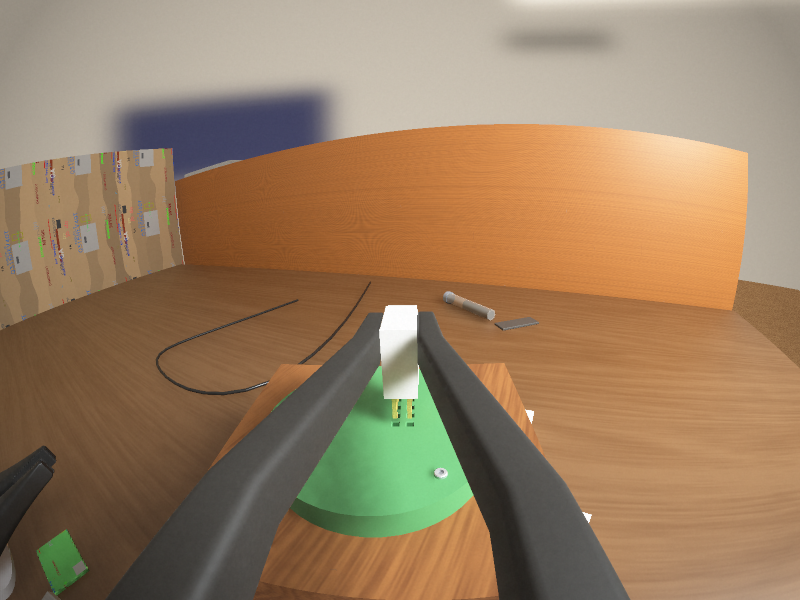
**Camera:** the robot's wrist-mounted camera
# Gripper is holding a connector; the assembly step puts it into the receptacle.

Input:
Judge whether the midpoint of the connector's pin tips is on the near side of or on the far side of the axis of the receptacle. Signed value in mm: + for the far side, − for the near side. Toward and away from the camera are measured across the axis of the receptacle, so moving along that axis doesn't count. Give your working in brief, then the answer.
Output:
Bottom at (403, 404), receptacle at (403, 411)
Gap along the axis ≈ 3.1 mm
Pushed straight in, it lands at (403, 410)
Its miss has a component of 0.2 px to the far side
Scale that way ≈ 1.6 px/mm
Offset = 0.2 / 1.6 = 0.1 mm
=> +0.1
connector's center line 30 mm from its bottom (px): (400, 329)
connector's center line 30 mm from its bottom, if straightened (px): (400, 329)
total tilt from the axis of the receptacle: 0°
